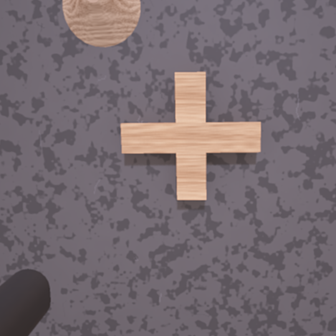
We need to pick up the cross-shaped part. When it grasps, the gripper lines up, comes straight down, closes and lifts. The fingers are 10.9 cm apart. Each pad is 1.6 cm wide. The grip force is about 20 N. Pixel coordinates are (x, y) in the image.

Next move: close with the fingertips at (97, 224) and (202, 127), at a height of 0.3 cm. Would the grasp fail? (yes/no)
yes
